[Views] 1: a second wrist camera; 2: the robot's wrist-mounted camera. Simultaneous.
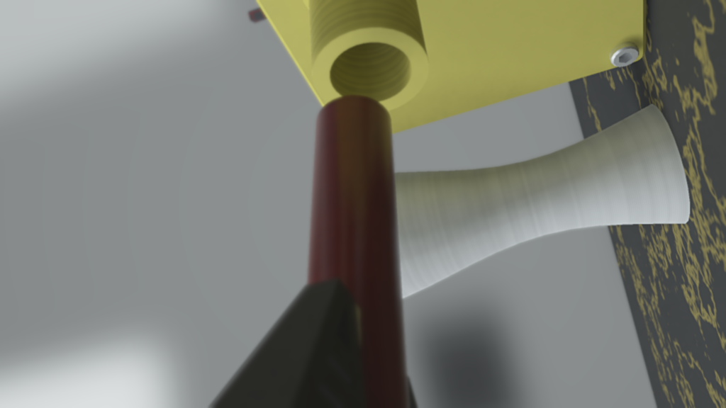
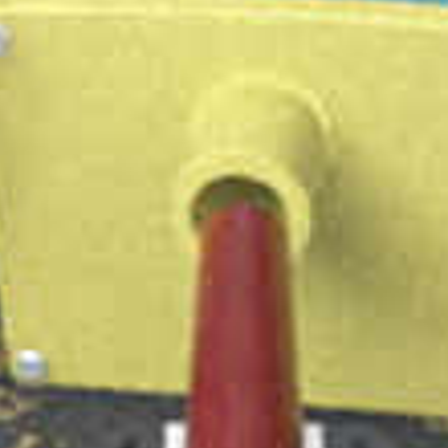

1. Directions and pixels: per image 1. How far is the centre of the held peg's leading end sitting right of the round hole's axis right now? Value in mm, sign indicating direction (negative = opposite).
-3.8

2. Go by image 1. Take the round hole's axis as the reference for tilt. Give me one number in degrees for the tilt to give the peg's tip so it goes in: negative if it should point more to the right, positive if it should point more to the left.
+3°

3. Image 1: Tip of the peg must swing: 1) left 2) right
1

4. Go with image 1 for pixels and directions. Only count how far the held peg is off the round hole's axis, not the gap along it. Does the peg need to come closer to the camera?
No.

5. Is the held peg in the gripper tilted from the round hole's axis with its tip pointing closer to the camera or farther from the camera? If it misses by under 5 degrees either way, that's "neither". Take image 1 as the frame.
farther

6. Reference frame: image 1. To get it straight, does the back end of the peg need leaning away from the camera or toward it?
Away from the camera
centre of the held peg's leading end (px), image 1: (353, 124)
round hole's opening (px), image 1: (370, 74)
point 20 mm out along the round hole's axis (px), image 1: (381, 161)
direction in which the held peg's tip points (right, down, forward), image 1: [-0.01, -0.75, 0.66]
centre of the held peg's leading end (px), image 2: (244, 245)
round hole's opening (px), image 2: (239, 218)
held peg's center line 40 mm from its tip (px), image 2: (244, 431)
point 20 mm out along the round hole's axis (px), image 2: (217, 292)
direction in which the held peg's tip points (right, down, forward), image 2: [0.00, -0.64, 0.77]
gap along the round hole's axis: 12.9 mm
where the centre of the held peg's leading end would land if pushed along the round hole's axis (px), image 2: (256, 200)
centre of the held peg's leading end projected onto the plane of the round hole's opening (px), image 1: (348, 70)

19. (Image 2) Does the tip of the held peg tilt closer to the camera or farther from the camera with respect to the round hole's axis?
farther

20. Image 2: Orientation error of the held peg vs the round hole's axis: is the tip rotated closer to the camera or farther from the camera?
farther

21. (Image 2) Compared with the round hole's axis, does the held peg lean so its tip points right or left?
left

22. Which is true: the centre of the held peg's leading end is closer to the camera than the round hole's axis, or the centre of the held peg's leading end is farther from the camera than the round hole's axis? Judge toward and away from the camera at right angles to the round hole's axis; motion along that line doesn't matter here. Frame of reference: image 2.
closer

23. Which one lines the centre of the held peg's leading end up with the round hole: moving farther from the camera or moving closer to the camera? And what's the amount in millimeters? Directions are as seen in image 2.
farther, 3.7 mm
